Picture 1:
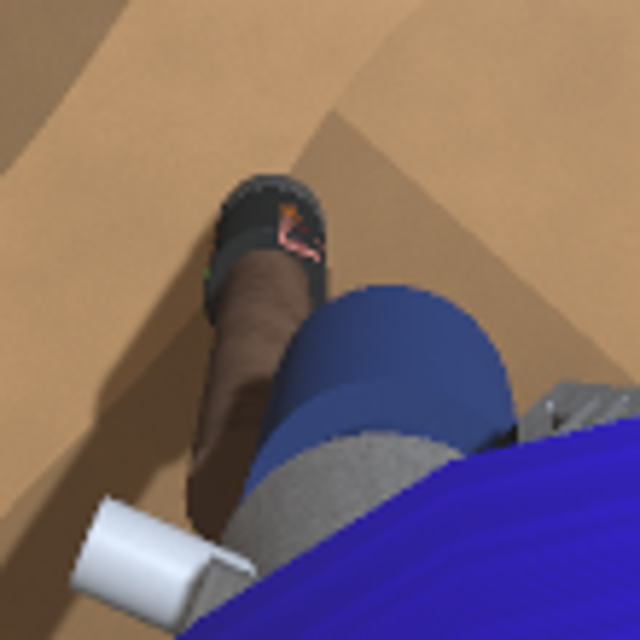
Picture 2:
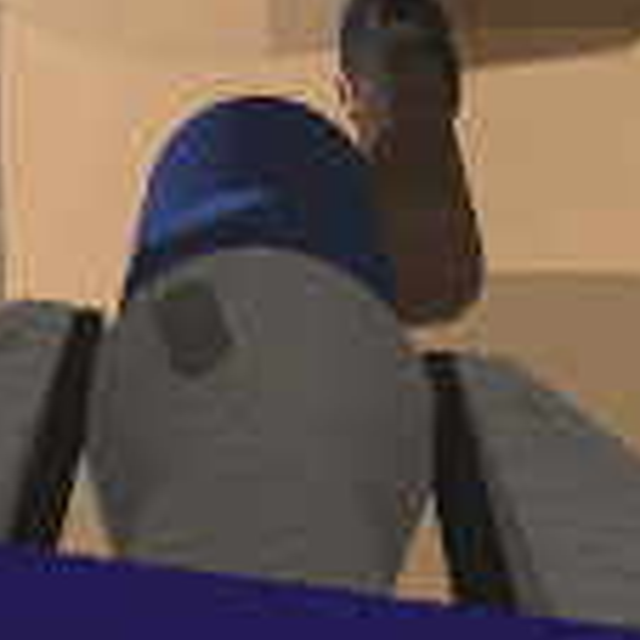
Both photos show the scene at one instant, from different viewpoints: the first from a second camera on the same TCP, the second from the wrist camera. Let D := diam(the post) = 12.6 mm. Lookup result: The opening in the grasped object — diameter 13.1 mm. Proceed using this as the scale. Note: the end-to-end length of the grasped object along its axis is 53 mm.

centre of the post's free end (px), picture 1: [250, 494]
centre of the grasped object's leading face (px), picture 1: [391, 406]
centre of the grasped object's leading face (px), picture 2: [261, 214]
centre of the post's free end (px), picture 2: [419, 260]
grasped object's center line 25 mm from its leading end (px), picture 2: [259, 341]
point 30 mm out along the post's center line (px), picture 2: [436, 416]
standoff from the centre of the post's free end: 1.1 mm
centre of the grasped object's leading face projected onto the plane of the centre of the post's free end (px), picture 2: [262, 210]
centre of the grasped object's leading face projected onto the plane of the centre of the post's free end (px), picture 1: [390, 402]

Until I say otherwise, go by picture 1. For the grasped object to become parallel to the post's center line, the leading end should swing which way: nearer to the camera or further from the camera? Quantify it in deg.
1 degree further

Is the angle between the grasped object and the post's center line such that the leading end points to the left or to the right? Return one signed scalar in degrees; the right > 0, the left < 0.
5

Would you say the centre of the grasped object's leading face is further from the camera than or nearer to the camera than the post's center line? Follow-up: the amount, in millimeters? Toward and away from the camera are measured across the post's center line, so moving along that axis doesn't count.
7.8 mm nearer

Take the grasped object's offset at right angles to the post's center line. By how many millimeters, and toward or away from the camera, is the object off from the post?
7.8 mm toward the camera.

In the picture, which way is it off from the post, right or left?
right

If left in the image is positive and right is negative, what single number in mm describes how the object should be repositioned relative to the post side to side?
+13.8 mm

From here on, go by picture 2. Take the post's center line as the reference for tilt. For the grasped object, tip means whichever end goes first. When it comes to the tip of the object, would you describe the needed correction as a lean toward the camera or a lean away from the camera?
Away

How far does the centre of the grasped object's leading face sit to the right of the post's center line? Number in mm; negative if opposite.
-15.5

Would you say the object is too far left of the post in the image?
Yes
